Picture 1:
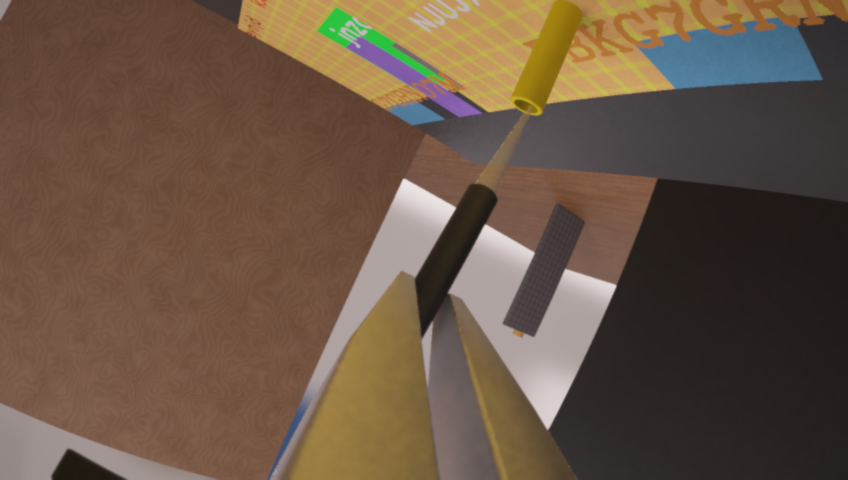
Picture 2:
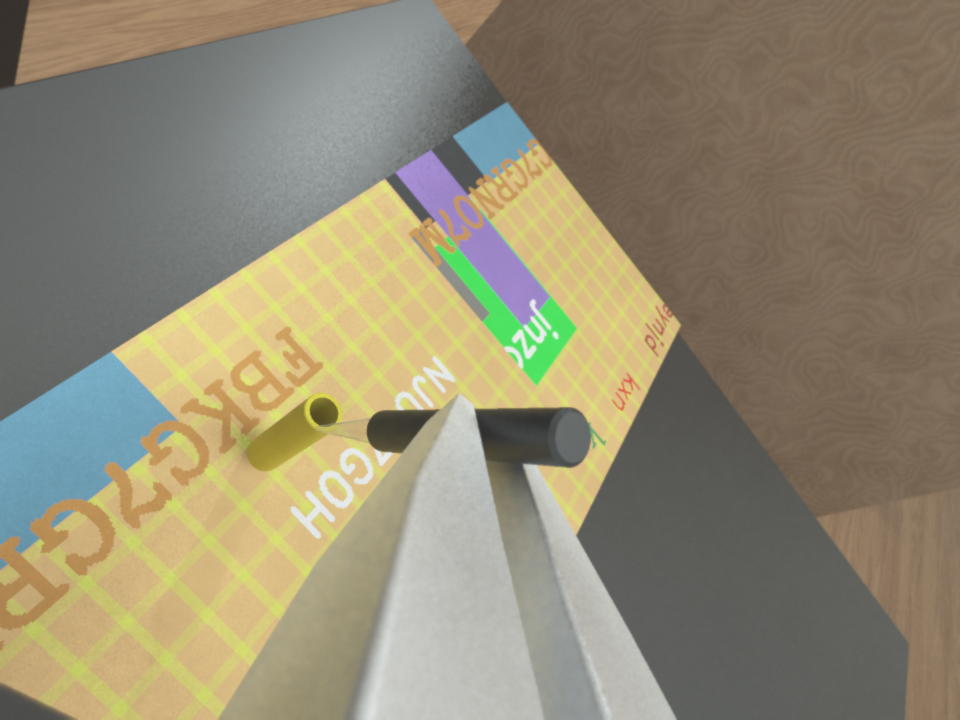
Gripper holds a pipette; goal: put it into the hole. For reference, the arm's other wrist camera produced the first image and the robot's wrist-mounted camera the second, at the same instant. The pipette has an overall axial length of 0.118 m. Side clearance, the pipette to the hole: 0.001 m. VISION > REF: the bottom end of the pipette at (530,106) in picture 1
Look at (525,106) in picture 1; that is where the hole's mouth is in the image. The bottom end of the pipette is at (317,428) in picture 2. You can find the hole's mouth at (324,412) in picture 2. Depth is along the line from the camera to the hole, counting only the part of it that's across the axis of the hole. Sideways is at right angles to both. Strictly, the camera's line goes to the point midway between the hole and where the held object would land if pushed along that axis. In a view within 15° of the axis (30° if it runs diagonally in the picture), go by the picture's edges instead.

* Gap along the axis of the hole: 2.2 mm
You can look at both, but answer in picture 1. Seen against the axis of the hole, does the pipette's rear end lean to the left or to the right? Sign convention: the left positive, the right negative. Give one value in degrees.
3.7
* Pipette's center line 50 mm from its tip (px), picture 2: (393,431)
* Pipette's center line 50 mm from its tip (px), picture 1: (476,205)
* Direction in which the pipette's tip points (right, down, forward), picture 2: [-0.61, 0.07, 0.79]
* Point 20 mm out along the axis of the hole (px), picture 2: (352,392)
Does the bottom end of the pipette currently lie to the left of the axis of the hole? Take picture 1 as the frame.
No
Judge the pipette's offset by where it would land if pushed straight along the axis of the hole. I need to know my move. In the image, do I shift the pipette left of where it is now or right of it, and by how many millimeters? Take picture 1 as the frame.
Left of it, 1.9 mm
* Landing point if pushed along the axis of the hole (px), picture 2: (314,430)
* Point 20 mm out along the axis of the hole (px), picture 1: (507,148)
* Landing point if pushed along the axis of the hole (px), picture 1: (532,101)
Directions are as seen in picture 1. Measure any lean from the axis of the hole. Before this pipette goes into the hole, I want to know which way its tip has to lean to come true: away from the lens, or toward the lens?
Toward the lens
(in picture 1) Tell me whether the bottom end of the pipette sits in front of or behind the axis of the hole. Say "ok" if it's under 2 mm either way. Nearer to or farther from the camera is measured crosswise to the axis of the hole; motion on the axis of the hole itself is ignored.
In front
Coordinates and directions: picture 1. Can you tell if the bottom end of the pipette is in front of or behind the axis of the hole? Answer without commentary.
In front
